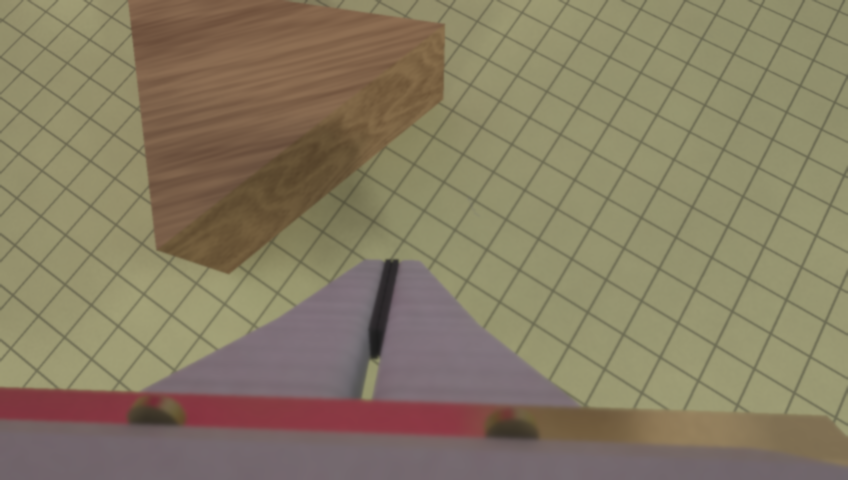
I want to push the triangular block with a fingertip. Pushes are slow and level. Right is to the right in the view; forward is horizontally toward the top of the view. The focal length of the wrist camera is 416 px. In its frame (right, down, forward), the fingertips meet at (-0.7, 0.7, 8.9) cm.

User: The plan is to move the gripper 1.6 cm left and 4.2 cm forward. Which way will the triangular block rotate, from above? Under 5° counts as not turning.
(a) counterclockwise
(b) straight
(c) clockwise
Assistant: a

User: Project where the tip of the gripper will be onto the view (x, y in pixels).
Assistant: (330, 99)

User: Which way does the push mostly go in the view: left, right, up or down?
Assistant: up
